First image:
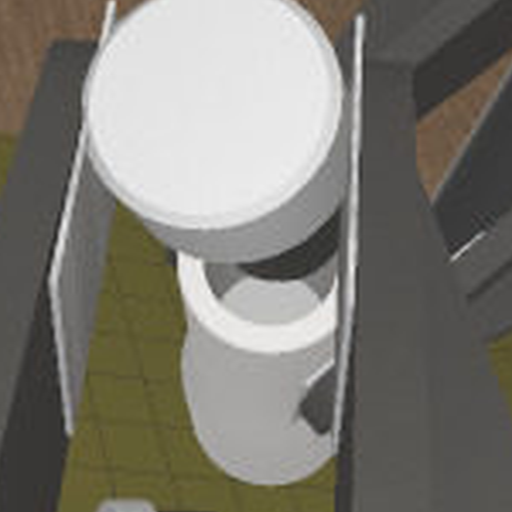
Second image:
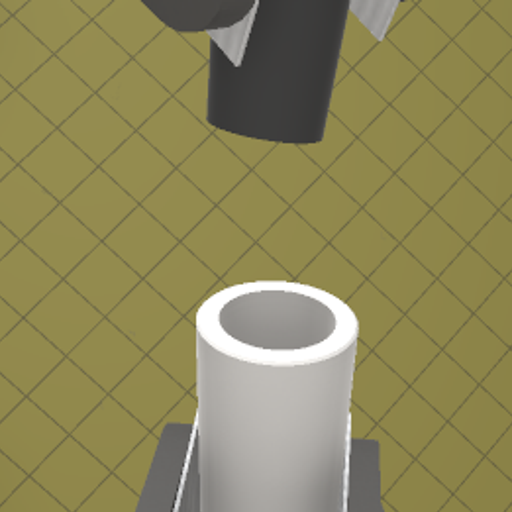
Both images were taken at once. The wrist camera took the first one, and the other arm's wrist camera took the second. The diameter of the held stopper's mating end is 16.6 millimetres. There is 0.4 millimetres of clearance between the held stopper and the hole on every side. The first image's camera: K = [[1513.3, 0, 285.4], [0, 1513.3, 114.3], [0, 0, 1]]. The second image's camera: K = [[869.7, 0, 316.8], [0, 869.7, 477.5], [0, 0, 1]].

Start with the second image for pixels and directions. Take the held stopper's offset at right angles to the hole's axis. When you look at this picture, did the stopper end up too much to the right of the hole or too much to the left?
left

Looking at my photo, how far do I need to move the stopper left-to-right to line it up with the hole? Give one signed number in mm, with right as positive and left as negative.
+2.7 mm

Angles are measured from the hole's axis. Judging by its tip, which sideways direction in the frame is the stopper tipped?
Left

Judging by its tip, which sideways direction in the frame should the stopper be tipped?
Right

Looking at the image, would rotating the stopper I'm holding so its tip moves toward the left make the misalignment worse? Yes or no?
Yes

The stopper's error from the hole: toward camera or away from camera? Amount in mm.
Away from camera, 1.2 mm.

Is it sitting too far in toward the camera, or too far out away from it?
Too far out away from it

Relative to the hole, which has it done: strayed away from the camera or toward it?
away

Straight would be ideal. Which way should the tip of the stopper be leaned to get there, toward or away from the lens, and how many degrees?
Away from the lens, 8.4°

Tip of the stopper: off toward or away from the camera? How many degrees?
Toward, 8.4°
